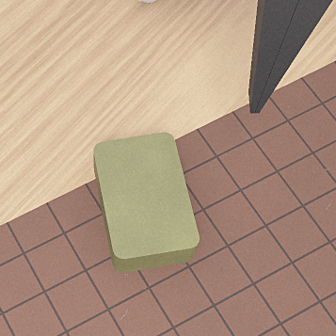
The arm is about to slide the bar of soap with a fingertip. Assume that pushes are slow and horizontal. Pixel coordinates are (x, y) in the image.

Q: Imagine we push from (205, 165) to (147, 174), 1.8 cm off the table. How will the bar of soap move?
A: It slides, and turns counterclockwise by about 15° (seen from above).
